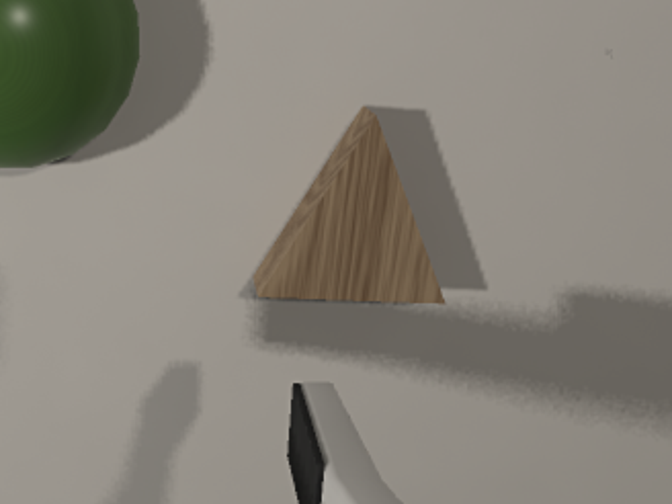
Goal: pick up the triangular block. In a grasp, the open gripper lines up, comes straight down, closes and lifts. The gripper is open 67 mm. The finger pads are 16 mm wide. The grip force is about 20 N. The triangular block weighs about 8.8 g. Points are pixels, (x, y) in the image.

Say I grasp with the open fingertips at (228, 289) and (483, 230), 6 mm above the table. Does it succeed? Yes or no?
Yes
